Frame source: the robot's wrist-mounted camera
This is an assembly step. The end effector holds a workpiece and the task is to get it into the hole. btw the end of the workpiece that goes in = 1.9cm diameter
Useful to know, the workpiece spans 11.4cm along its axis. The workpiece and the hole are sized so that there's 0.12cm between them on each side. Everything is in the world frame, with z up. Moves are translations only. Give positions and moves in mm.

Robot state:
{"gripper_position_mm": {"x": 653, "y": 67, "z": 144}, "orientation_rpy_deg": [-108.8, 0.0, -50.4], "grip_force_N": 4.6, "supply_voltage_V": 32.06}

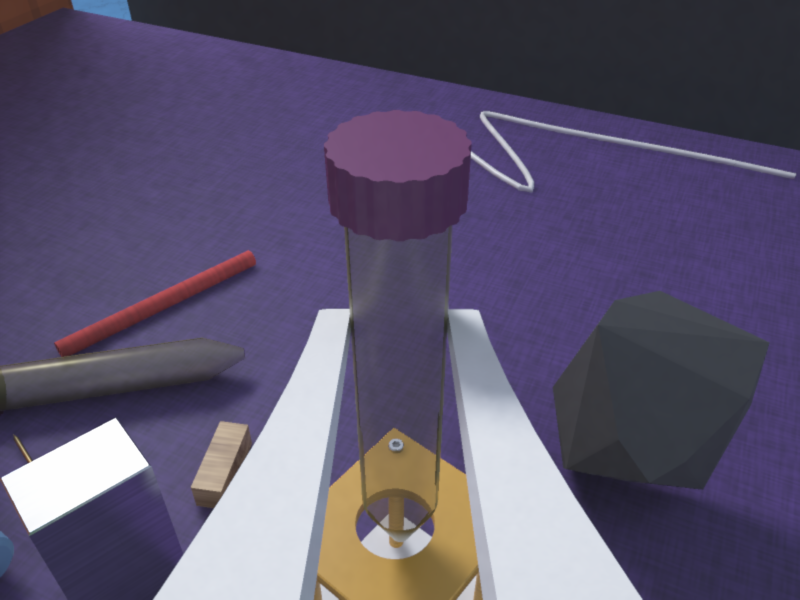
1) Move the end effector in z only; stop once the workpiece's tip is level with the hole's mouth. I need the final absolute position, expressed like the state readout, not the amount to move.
{"x": 653, "y": 67, "z": 144}
